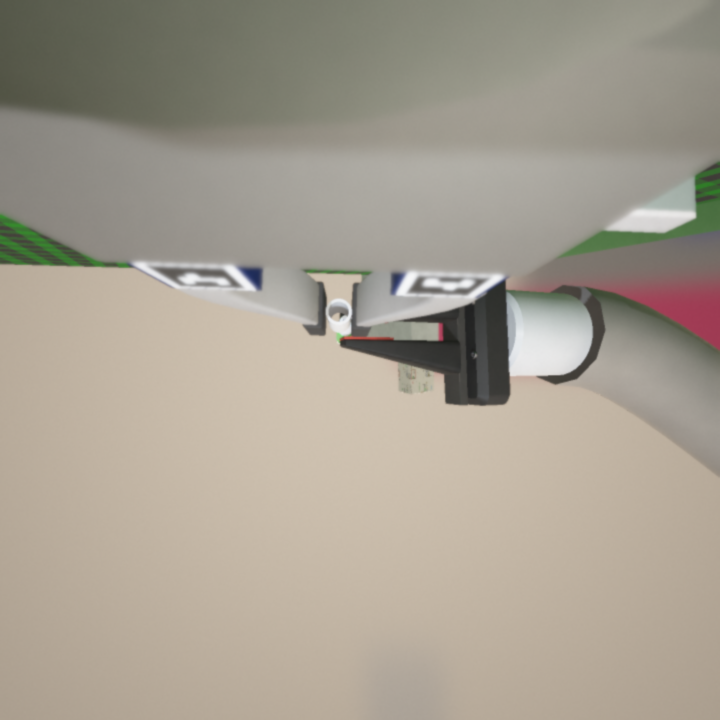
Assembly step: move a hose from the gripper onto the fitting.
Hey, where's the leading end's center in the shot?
[339, 321]
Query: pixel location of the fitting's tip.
[346, 321]
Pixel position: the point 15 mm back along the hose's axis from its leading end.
[339, 316]
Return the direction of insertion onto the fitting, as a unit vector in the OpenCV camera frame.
[-0.07, 0.06, 1.00]
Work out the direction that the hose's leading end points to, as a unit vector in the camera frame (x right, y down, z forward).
[-0.04, 0.06, 1.00]
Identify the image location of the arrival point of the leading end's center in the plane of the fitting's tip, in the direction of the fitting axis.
[339, 324]
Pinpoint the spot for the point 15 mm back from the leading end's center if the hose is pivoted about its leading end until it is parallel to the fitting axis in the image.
[340, 316]
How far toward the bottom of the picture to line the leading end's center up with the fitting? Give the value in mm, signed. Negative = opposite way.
-2
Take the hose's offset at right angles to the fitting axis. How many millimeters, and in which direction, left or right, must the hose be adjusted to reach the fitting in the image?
4 mm, right
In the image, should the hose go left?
No
